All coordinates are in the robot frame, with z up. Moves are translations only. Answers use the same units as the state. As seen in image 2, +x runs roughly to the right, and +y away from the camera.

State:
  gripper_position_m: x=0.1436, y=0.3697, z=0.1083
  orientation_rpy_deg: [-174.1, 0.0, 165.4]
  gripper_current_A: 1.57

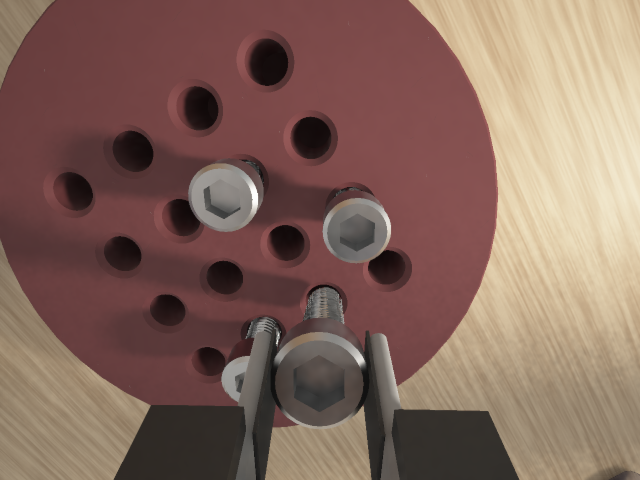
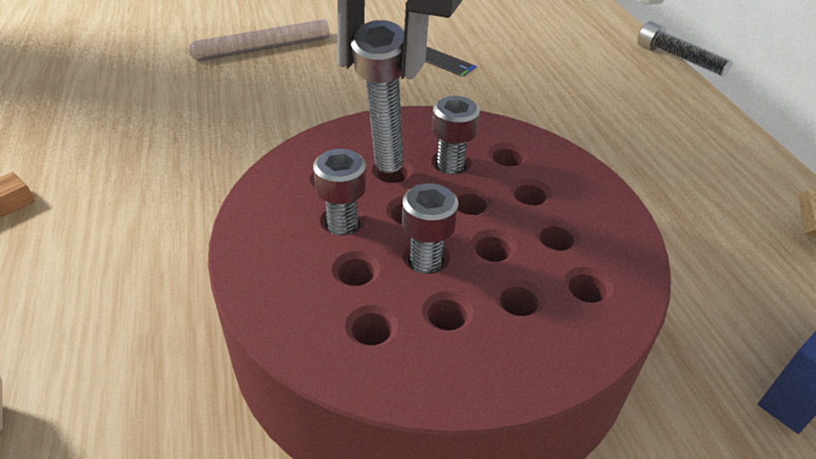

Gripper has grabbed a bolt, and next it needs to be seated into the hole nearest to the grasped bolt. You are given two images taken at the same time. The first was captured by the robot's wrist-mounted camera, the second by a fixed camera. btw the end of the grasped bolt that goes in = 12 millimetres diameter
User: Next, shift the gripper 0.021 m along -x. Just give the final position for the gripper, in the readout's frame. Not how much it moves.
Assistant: x=0.1226, y=0.3697, z=0.1083
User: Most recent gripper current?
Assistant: 1.57 A
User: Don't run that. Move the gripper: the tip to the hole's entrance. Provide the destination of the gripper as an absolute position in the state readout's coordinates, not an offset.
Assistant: x=0.1449, y=0.3727, z=0.1019
